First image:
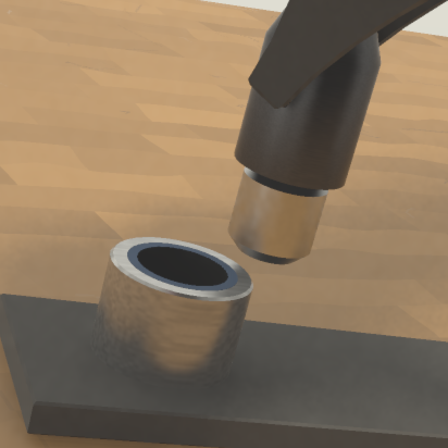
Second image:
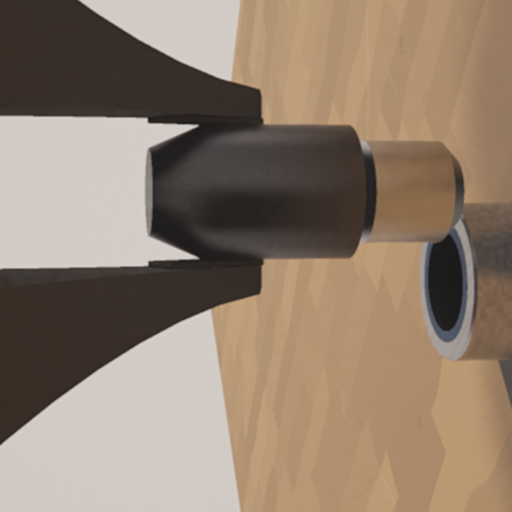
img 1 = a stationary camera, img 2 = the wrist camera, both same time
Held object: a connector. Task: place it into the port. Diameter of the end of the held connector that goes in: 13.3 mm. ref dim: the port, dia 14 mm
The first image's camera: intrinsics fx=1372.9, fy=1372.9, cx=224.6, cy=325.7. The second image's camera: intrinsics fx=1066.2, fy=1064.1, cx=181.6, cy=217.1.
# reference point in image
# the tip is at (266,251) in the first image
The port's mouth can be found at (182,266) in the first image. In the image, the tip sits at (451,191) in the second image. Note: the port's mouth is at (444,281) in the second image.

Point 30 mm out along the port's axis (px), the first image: (231,72)
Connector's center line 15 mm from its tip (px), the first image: (291,161)
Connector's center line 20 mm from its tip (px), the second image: (301,191)
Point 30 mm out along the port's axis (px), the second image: (231,283)
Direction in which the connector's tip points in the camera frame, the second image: [0.99, 0.00, 0.11]
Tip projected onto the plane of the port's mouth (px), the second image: (467,191)
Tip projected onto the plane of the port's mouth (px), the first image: (262,264)
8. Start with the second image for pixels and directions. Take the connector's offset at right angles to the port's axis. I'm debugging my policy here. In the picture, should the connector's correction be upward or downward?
Downward
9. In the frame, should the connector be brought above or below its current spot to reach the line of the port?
Below
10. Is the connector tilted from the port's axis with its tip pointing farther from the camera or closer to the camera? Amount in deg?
0 degrees
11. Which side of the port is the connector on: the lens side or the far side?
the lens side
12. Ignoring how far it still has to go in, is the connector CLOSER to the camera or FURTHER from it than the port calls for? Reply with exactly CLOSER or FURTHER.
CLOSER
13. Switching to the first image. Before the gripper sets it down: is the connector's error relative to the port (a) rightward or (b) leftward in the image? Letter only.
a
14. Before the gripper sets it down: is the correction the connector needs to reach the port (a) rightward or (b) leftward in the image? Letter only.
b
